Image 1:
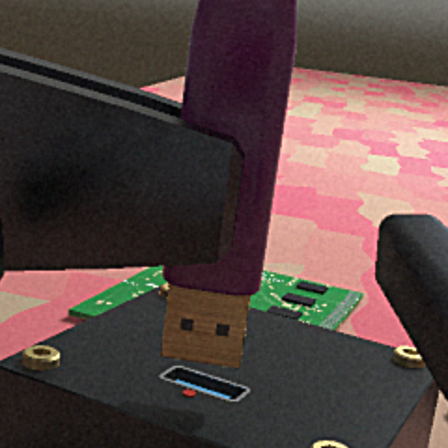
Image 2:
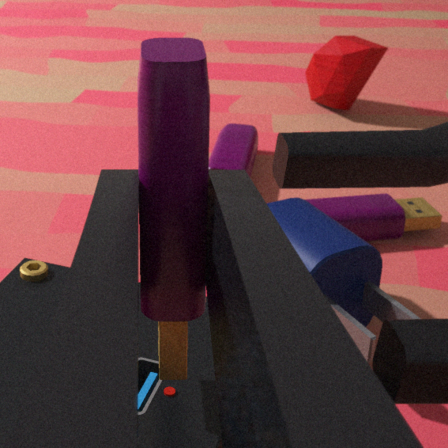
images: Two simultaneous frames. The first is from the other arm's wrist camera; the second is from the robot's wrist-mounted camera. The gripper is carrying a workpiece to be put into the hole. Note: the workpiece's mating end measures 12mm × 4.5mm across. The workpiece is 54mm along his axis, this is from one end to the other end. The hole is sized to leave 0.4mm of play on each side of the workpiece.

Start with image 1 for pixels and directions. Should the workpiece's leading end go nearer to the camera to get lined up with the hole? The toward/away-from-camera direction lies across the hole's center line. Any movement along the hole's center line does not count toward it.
No

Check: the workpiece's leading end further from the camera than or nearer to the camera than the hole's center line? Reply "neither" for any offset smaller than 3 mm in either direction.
Nearer

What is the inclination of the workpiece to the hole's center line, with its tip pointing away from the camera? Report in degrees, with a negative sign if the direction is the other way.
-1

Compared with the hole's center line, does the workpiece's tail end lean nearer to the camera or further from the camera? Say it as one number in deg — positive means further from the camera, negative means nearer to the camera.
1

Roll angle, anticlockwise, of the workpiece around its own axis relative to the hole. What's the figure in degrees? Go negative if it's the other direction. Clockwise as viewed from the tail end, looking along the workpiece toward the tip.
21

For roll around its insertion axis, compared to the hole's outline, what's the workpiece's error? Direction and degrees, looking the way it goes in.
Counterclockwise 21°
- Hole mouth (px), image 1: [204, 383]
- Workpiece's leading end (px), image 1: [201, 357]
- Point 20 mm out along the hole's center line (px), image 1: [220, 263]
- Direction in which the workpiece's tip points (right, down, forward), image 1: [-0.12, 0.96, 0.25]
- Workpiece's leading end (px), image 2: [171, 357]
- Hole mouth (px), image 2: [139, 384]
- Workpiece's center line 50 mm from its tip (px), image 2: [172, 73]
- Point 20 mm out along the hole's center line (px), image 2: [140, 286]
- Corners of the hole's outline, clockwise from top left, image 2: [139, 359], [166, 365], [140, 413], [111, 405]
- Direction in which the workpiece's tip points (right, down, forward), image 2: [0.01, 0.92, 0.38]
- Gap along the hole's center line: 6.5 mm
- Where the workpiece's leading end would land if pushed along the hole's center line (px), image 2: [171, 387]
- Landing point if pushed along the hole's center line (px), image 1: [196, 396]

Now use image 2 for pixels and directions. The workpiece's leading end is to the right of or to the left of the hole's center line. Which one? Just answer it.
Right

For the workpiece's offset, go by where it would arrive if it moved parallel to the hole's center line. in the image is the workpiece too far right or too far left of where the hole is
too far right
